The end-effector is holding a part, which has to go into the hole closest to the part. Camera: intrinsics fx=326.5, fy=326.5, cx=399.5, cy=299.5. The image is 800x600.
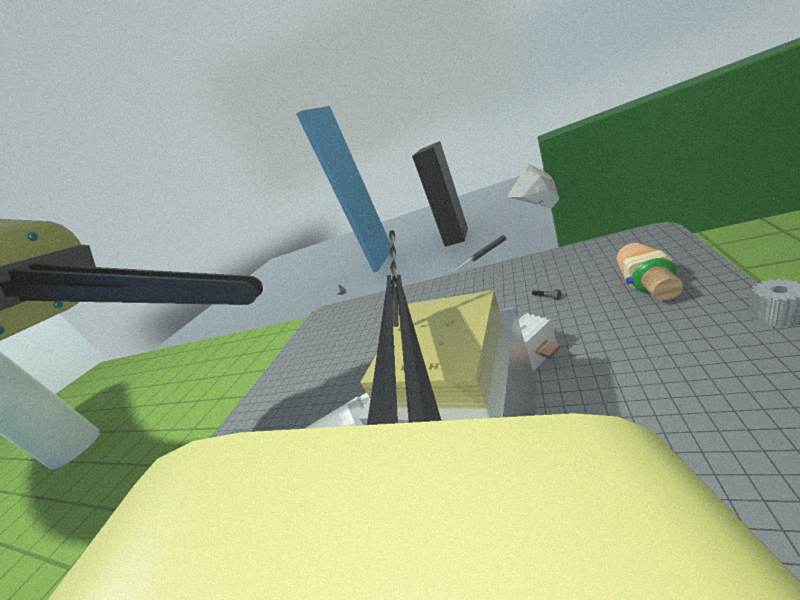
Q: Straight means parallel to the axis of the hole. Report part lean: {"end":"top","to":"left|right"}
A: {"end":"top","to":"right"}
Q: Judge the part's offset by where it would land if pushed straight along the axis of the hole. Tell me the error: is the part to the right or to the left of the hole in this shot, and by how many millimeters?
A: To the left, 2 millimeters
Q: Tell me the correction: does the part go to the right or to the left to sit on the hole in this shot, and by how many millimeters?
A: To the right, 2 millimeters
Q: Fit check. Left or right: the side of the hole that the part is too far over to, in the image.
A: Left
